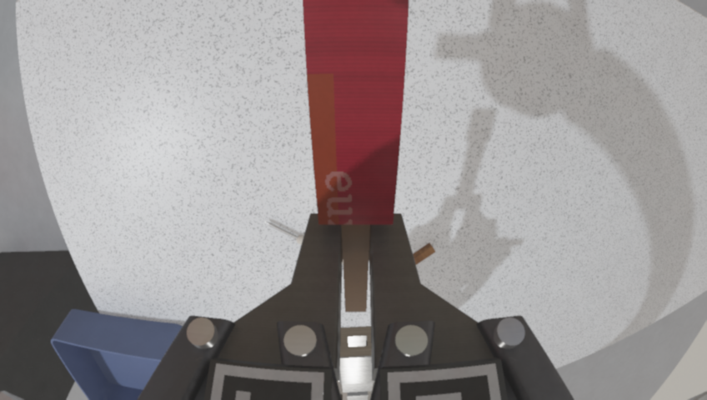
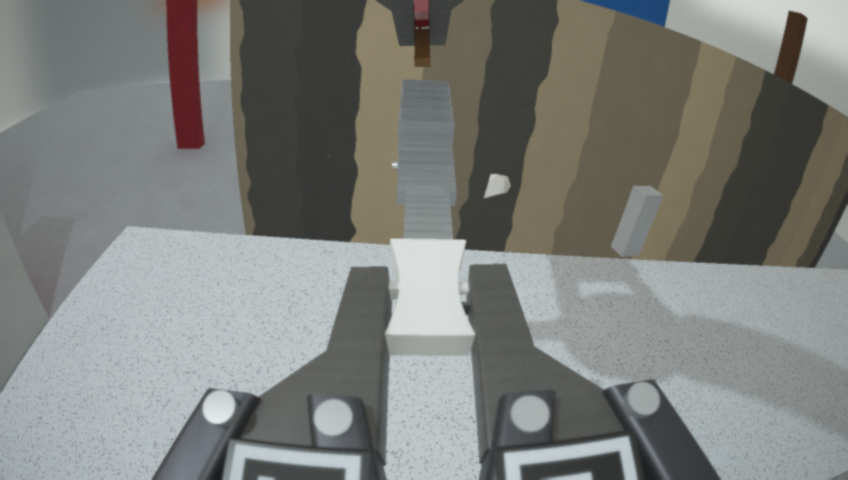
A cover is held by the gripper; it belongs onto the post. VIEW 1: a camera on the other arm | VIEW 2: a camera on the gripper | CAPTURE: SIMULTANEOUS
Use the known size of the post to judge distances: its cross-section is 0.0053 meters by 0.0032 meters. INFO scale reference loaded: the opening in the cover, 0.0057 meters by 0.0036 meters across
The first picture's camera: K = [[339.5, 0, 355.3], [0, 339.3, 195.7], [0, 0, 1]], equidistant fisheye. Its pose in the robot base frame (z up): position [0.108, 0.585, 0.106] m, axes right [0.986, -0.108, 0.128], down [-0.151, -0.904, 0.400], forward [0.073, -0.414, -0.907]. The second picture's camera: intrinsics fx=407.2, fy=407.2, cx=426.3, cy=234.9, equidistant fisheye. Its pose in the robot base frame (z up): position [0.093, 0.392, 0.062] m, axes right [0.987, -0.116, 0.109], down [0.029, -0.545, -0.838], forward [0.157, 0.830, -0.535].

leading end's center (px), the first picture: (357, 341)
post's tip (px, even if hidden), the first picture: (355, 308)
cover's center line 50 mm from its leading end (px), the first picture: (357, 392)
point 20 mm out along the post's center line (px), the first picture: (355, 343)
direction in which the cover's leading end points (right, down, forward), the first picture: [0.00, -0.79, -0.62]
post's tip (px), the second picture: (422, 63)
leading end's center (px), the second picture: (424, 96)
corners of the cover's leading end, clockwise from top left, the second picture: (401, 79), (449, 80), (446, 114), (401, 112)
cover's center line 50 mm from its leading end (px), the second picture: (426, 220)
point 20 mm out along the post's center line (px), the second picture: (422, 90)
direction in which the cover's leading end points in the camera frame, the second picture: [-0.01, -0.73, 0.68]
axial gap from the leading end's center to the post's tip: 21.2 mm
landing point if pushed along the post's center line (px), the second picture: (424, 67)
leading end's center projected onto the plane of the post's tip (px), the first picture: (357, 303)
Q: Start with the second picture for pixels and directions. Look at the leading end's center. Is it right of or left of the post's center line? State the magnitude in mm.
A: right, 0.5 mm
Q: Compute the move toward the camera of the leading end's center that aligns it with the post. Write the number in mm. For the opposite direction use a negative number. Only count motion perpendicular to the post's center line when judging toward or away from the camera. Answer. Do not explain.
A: 1.5
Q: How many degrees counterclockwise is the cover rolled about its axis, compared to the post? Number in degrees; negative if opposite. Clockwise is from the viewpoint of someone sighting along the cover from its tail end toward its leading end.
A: -3
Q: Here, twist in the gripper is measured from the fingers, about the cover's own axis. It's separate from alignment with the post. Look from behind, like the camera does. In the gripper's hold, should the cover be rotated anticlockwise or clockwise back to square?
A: It should be rotated anticlockwise by 3 degrees.
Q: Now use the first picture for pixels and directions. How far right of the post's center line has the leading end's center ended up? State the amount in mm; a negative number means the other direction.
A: 0.5
